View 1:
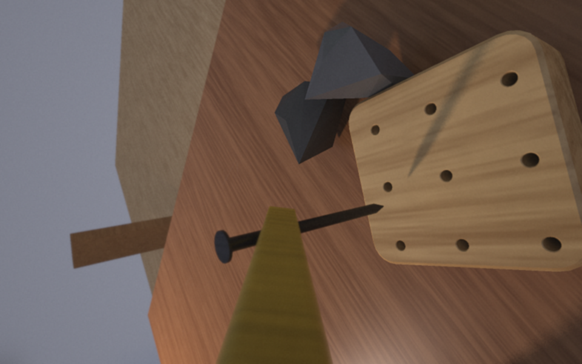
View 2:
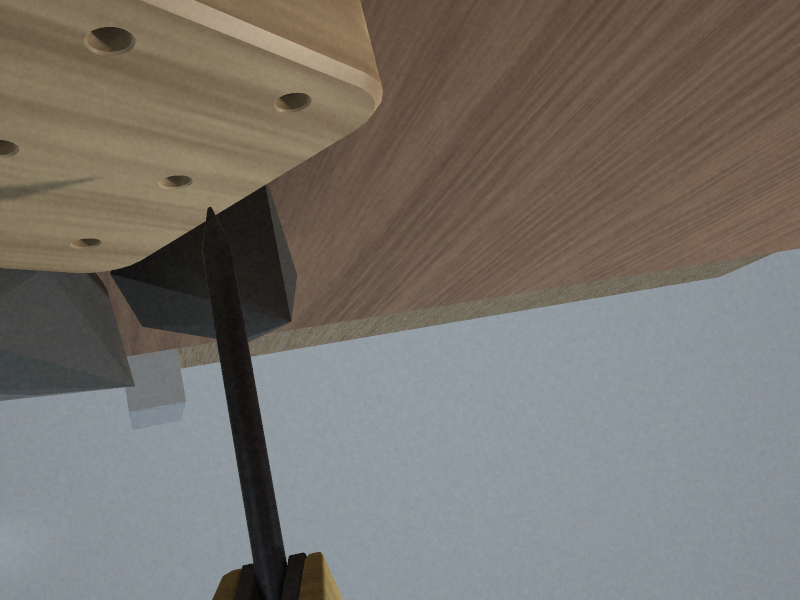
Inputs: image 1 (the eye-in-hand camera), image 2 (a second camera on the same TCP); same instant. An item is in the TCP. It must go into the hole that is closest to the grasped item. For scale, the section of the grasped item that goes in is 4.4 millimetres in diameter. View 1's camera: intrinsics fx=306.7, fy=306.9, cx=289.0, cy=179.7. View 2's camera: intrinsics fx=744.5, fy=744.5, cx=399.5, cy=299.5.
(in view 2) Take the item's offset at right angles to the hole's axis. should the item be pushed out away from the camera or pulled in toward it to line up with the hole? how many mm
pushed out away from the camera, 7.0 mm
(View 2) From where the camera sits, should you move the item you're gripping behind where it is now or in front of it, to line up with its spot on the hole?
Behind
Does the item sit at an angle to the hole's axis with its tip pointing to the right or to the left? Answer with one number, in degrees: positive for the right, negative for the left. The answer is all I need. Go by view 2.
+1
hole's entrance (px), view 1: (387, 186)
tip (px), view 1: (383, 206)
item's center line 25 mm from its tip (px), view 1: (346, 215)
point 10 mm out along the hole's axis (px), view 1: (374, 189)
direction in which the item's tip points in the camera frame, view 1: [0.78, -0.10, 0.62]
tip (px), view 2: (209, 207)
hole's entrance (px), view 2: (175, 182)
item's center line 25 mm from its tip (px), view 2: (237, 368)
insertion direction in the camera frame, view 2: [-0.23, -0.95, 0.21]
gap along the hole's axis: 7.9 mm
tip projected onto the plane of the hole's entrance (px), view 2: (200, 160)
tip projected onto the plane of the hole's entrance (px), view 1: (393, 203)
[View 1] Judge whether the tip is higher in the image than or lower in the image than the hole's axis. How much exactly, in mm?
8.2 mm lower
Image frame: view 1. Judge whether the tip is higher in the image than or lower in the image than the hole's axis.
lower
